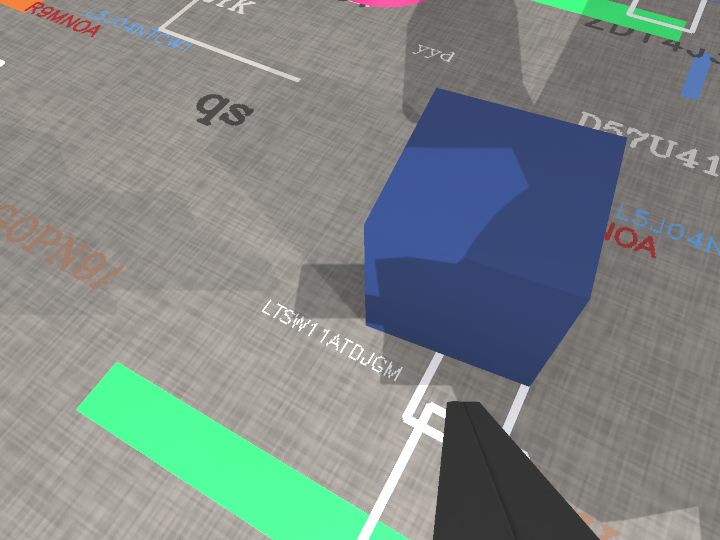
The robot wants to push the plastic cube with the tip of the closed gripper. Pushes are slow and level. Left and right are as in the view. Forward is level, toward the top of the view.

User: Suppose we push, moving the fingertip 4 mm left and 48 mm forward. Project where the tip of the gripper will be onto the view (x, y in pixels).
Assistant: (429, 234)

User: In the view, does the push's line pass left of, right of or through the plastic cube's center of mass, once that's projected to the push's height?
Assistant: Left of it

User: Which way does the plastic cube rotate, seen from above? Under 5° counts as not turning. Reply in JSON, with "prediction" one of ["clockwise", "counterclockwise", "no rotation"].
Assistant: {"prediction": "clockwise"}

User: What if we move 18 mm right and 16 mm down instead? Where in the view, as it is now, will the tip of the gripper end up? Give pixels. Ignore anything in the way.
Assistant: (528, 434)

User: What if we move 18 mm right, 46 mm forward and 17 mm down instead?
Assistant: (499, 272)
